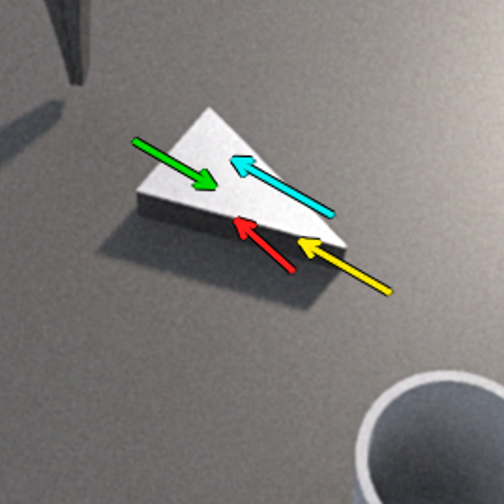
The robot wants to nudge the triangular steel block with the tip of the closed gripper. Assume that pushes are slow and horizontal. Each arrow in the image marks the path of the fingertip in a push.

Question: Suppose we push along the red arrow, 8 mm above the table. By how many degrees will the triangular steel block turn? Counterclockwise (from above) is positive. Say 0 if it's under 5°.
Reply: 11
